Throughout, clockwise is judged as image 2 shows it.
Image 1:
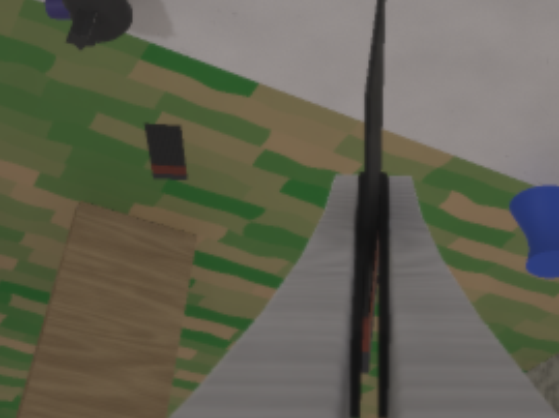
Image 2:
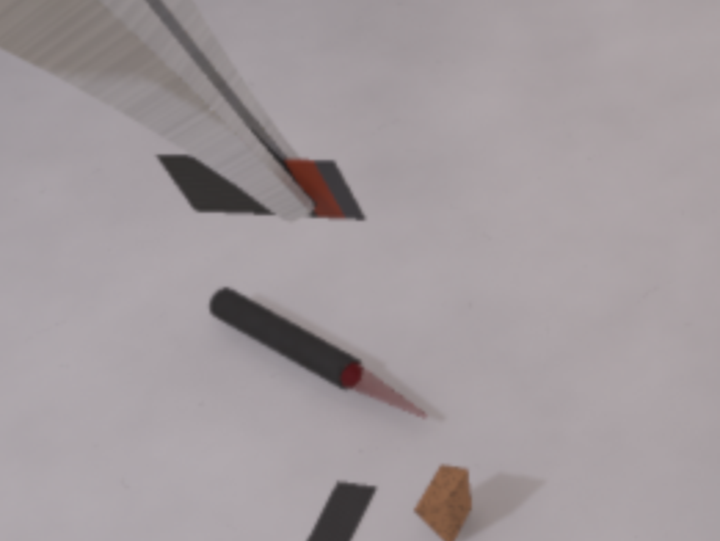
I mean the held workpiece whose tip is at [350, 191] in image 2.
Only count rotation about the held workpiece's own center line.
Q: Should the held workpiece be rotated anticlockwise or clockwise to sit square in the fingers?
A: Clockwise

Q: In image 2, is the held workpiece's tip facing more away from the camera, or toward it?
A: Toward

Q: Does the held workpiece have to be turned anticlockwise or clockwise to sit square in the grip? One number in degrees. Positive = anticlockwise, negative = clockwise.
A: -4
